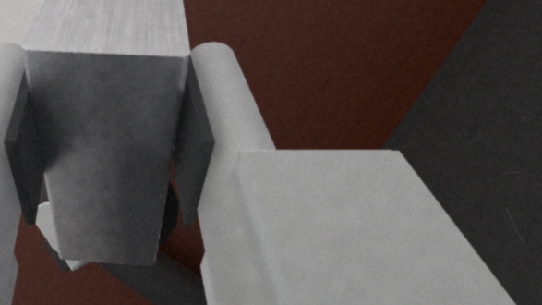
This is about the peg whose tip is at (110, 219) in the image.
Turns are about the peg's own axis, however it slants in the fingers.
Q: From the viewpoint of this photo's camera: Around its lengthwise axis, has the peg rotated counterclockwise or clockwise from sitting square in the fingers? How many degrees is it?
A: Clockwise, 4 degrees

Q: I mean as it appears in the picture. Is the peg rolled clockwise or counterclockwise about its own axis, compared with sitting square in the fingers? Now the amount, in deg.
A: Clockwise, 4 degrees

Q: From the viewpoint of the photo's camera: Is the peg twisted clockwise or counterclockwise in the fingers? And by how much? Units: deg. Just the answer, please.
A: Clockwise, 4 degrees

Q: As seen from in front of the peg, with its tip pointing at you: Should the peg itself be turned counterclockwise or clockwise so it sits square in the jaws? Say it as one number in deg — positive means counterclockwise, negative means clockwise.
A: -4
